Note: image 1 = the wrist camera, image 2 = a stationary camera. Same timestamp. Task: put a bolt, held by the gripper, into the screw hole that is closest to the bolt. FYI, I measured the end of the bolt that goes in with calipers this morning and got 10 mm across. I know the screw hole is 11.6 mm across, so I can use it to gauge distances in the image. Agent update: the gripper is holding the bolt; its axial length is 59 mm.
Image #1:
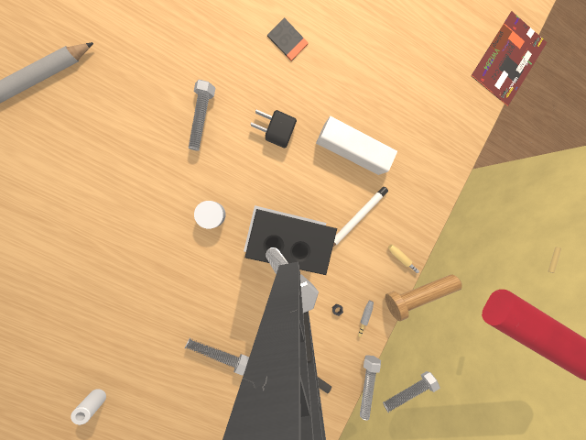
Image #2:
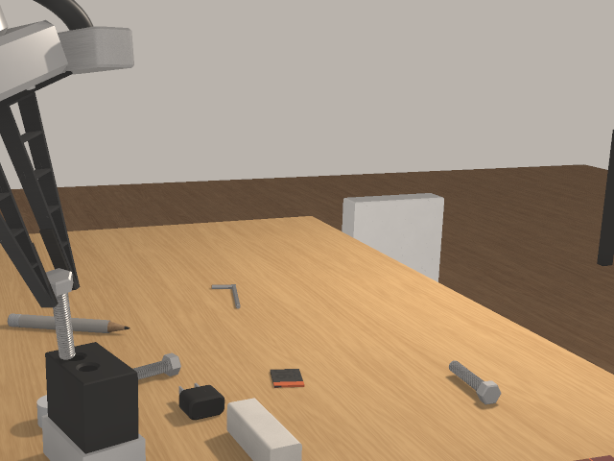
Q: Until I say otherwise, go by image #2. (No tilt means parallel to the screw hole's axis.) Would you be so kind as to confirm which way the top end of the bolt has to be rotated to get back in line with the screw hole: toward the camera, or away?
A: Away
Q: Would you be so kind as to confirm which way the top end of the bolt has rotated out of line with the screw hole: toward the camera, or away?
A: Toward
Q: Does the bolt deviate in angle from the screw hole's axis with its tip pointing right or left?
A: right
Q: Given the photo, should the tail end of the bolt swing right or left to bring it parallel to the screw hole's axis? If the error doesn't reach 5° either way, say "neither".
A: neither
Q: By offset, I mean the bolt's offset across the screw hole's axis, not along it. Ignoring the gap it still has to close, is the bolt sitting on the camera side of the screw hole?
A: Yes
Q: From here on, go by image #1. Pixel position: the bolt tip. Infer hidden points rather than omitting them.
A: (272, 253)
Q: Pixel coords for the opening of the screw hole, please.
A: (273, 245)
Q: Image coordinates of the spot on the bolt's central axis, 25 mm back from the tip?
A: (282, 269)
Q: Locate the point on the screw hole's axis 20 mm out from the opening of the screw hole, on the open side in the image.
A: (275, 249)
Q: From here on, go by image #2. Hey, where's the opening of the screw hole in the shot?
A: (75, 356)
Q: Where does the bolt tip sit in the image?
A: (67, 355)
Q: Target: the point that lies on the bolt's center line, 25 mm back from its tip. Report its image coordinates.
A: (63, 322)
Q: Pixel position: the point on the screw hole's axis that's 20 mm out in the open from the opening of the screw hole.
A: (74, 326)
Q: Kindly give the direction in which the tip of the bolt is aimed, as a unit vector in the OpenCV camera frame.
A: [-0.04, 0.87, 0.50]
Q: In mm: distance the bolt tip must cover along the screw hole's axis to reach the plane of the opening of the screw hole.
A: 2 mm
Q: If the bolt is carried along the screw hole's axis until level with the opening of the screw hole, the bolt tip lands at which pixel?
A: (67, 358)
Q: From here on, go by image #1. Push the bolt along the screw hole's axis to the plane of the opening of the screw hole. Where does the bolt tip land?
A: (272, 253)
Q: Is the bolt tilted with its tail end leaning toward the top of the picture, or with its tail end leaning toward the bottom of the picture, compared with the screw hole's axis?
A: down
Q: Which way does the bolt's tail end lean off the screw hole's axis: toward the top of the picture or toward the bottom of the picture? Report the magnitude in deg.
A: 12.2° down
